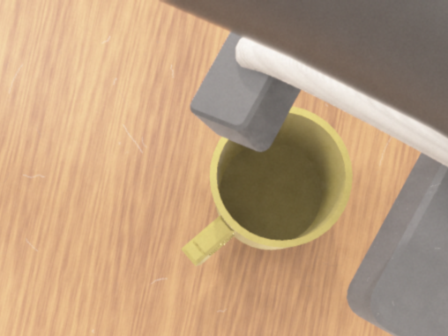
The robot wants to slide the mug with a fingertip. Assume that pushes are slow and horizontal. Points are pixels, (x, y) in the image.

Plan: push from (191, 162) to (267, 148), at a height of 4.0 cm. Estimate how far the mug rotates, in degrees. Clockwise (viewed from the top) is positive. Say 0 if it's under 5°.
35
